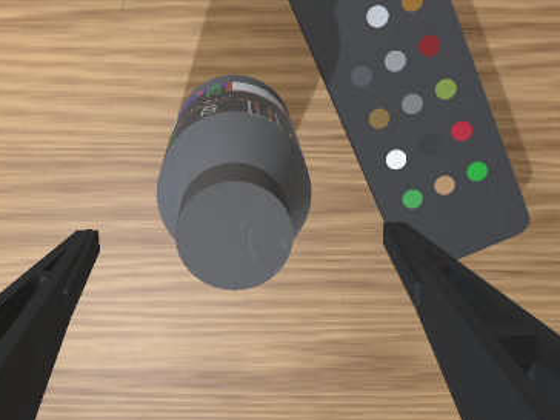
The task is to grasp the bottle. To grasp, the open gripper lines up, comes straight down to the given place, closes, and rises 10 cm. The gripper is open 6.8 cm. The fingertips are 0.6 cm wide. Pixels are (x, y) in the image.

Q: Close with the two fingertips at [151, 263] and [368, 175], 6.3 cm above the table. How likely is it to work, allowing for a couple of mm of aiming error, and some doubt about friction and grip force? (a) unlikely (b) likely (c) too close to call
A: c
